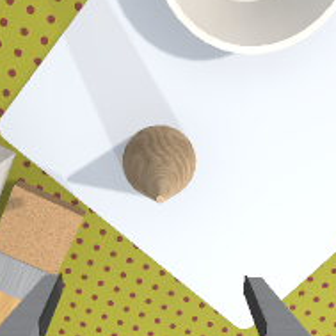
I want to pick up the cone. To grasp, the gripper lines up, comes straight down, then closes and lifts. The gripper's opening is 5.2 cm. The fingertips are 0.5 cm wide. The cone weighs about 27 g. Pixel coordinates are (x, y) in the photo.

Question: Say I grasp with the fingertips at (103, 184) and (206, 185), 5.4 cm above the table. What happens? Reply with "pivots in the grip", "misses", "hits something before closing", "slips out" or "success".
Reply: success
